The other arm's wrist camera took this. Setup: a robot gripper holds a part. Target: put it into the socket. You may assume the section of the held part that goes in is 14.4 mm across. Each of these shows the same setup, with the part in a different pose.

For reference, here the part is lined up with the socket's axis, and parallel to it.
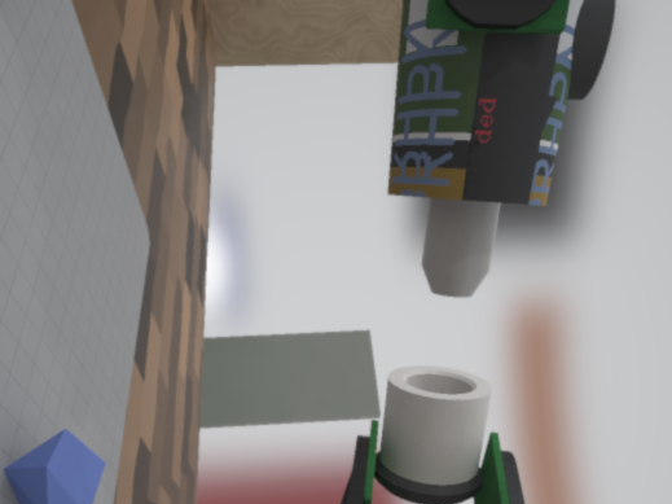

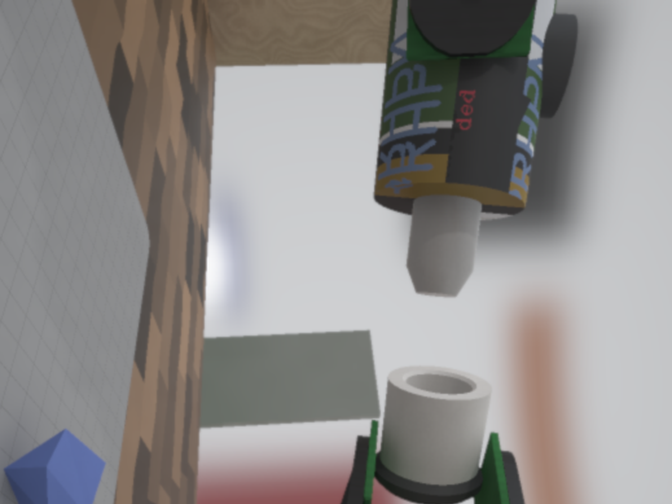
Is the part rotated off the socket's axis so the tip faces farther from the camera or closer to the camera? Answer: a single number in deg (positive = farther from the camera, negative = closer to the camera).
-14
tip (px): [436, 294]

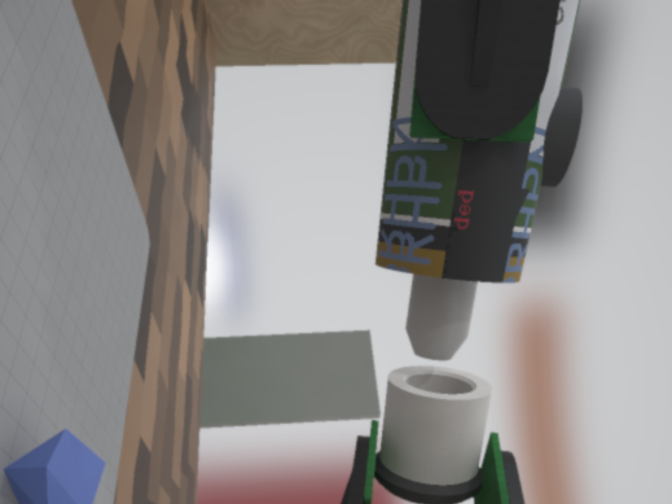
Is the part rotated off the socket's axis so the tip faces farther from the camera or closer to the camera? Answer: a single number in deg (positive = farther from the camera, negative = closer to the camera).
-2
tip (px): [432, 355]

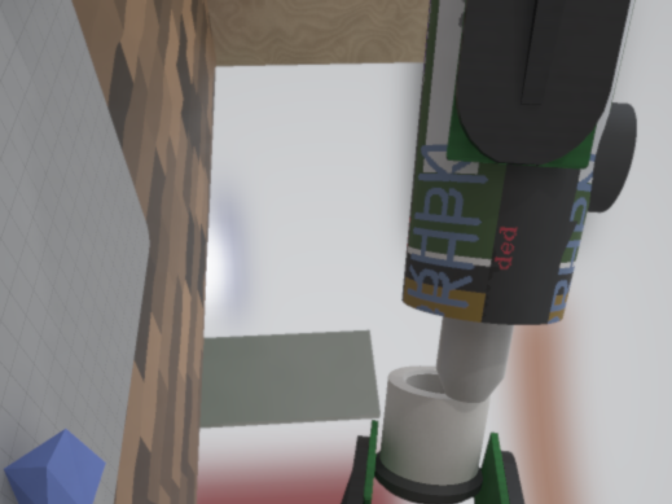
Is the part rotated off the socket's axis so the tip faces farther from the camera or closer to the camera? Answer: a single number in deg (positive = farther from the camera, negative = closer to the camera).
0
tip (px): [465, 395]

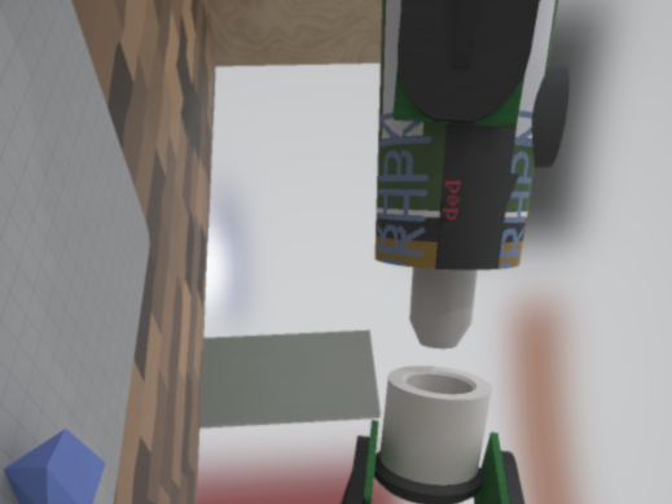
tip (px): [438, 343]

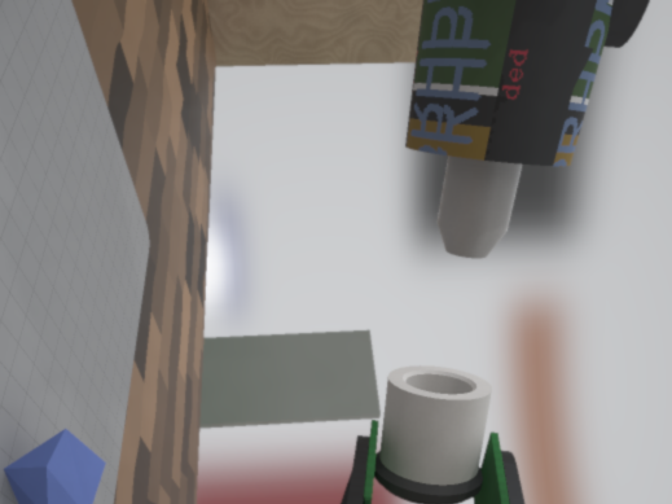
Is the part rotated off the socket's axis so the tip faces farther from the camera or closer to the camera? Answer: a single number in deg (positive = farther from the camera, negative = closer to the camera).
7
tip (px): [466, 252]

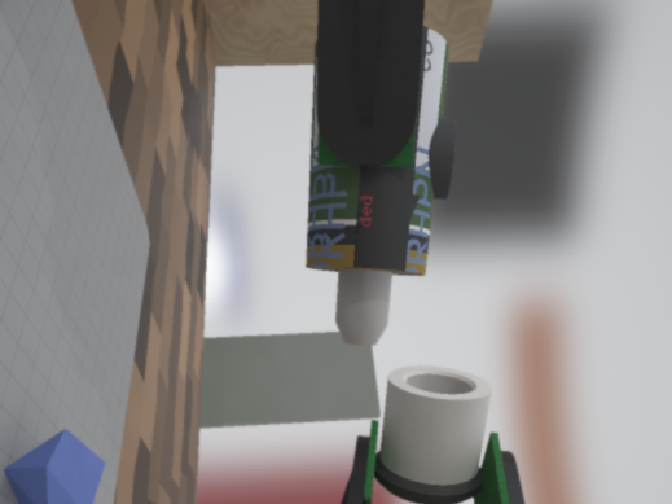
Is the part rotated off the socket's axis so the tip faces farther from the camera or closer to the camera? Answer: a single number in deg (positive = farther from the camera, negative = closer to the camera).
-10
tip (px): [360, 343]

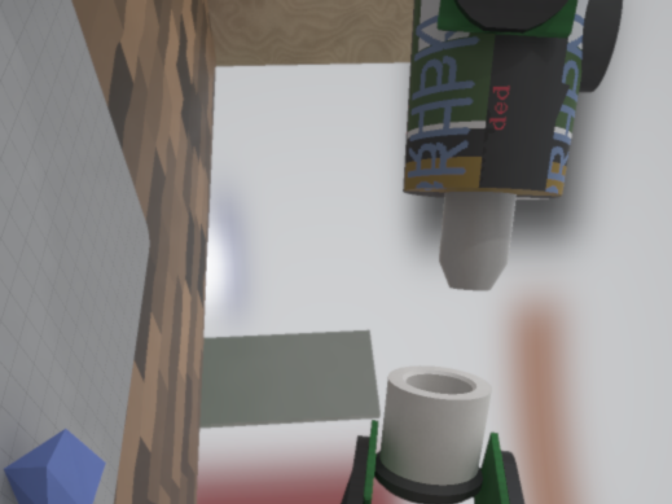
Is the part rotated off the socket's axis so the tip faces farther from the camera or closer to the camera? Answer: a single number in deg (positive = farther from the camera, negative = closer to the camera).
-4
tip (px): [469, 288]
